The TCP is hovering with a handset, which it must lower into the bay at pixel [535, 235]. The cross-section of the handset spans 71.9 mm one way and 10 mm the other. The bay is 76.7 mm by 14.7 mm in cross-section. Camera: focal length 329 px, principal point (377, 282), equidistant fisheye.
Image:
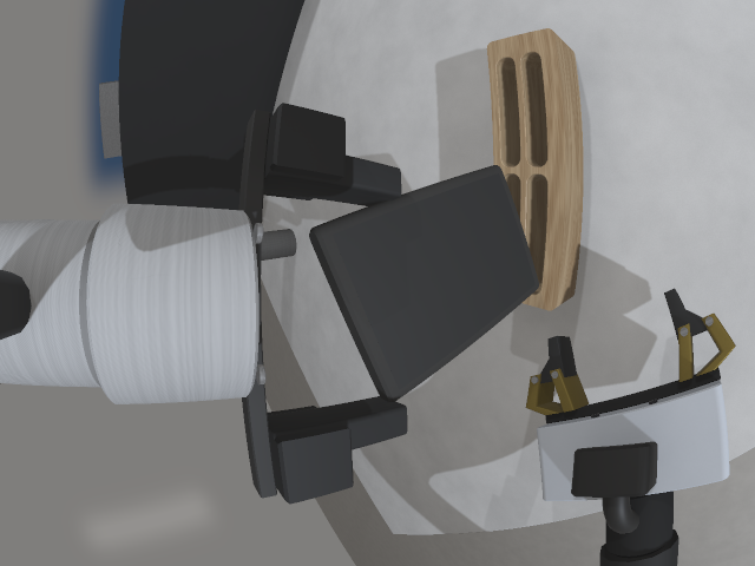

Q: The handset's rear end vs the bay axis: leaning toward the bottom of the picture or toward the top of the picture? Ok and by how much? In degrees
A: down, 13°
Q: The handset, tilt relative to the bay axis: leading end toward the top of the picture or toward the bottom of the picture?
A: up
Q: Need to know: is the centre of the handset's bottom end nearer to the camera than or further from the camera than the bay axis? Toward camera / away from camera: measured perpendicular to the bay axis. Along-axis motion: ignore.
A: nearer
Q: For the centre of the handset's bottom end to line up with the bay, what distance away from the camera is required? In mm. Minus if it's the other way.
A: 5.3
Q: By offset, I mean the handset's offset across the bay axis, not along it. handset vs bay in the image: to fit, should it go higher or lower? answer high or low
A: low
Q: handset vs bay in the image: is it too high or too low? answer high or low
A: high
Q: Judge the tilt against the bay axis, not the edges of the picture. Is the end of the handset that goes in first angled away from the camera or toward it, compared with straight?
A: toward
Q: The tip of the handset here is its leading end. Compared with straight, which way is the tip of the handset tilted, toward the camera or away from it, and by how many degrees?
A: Toward the camera, 6°
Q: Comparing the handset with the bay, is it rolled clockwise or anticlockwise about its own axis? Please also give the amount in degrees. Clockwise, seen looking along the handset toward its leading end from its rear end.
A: anticlockwise, 16°
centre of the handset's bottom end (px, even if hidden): (516, 228)
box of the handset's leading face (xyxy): [491, 167, 537, 286]
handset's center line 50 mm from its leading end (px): (457, 262)
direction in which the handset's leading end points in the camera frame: [0.79, -0.41, 0.45]
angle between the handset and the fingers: 25°
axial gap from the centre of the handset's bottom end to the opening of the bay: 32.6 mm
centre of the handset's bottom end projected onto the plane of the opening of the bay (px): (541, 225)
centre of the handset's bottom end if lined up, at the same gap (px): (510, 239)
